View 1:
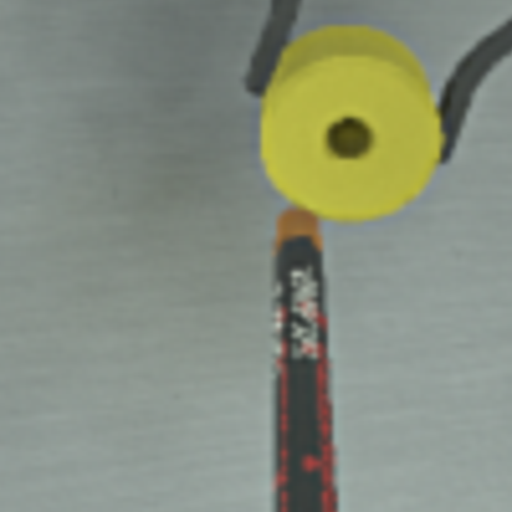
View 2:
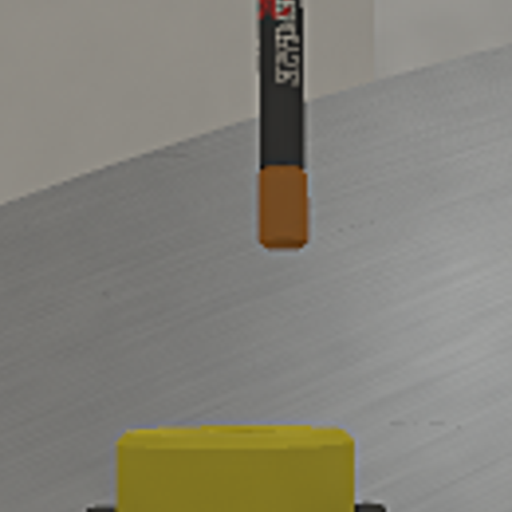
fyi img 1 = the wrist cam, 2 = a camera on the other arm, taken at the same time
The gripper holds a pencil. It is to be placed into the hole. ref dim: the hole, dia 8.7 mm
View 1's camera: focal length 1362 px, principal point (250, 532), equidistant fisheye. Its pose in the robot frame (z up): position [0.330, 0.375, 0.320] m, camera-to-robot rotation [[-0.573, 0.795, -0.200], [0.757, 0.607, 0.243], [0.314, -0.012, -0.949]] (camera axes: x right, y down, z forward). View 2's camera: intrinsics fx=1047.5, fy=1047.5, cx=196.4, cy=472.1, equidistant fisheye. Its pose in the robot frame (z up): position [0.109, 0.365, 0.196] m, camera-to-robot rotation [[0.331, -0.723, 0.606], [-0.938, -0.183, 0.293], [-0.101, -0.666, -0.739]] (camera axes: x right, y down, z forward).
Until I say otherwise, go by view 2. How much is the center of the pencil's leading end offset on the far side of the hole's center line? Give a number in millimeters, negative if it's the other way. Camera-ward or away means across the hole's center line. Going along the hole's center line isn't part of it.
8.8
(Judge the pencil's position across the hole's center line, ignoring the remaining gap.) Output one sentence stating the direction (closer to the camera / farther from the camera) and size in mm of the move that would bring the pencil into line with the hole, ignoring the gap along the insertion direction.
Move it 8.8 mm closer to the camera.
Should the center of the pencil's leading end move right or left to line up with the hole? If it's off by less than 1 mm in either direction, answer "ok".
Left
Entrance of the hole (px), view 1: (348, 140)
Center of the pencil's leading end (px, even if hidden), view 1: (297, 224)
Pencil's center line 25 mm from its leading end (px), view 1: (299, 287)
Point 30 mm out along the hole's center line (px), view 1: (356, 204)
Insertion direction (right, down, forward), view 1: [0.02, -0.62, 0.78]
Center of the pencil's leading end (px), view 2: (283, 248)
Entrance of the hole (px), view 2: (239, 430)
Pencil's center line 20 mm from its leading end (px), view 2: (281, 123)
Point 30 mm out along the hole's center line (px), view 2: (236, 228)
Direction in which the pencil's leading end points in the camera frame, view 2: [0.01, 0.99, 0.12]
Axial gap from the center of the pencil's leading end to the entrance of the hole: 28.1 mm
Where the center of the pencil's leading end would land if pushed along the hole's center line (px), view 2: (285, 427)
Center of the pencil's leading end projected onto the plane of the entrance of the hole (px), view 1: (296, 163)
